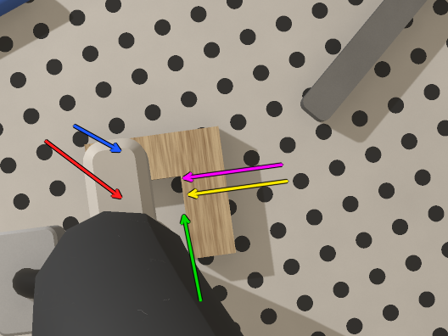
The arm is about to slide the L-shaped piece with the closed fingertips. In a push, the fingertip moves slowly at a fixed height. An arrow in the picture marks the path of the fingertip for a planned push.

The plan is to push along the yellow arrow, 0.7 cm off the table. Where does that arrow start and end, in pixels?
From (286, 181) to (189, 194)

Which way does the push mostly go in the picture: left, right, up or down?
left

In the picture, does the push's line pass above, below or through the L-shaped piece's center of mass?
Below it

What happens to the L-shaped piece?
It slides, and turns clockwise by about 5° (seen from above).
